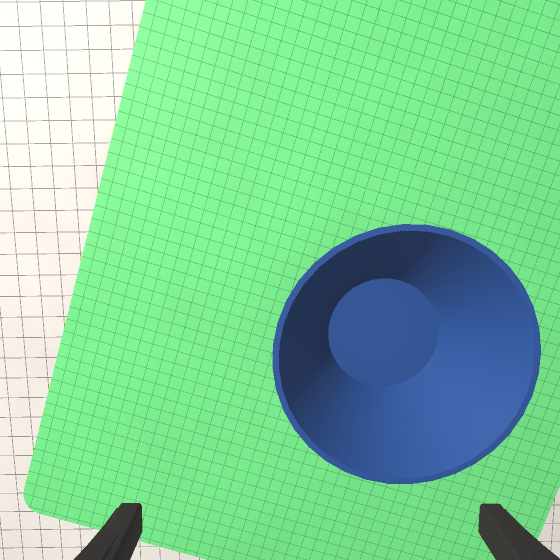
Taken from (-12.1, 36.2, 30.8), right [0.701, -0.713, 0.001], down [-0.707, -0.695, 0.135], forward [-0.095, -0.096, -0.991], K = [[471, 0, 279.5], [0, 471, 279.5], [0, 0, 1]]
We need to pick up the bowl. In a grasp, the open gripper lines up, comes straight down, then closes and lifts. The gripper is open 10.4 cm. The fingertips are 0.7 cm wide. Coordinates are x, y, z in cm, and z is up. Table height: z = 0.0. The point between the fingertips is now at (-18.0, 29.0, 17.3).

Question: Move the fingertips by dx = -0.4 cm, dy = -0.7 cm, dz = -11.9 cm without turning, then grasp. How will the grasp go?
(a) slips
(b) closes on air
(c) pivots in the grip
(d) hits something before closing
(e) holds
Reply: c

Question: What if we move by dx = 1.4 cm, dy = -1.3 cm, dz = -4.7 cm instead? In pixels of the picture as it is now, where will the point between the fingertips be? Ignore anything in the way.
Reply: (349, 443)

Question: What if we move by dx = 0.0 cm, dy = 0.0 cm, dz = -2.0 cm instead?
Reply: (306, 481)

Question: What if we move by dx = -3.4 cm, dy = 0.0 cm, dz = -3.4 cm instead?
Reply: (243, 520)

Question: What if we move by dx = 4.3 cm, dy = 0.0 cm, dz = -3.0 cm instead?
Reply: (389, 387)
